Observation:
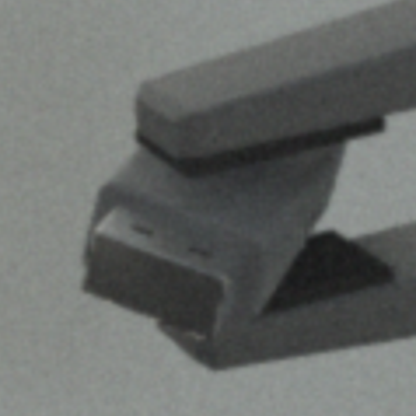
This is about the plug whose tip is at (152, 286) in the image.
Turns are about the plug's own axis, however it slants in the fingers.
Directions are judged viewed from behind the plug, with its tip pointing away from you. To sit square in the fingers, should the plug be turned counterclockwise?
no

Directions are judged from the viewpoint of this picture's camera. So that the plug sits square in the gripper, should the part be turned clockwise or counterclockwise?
counterclockwise

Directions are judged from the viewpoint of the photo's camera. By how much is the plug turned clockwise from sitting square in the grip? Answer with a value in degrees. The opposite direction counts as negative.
19
